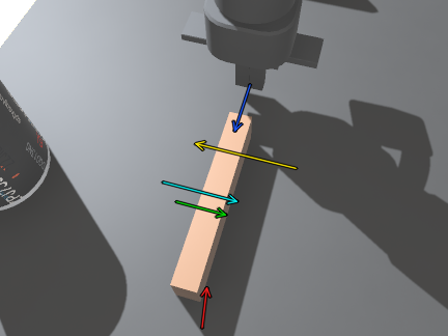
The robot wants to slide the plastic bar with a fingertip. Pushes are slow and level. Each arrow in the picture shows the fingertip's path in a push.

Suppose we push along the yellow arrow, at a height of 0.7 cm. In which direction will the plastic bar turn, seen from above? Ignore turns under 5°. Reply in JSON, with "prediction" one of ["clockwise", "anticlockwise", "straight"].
{"prediction": "anticlockwise"}
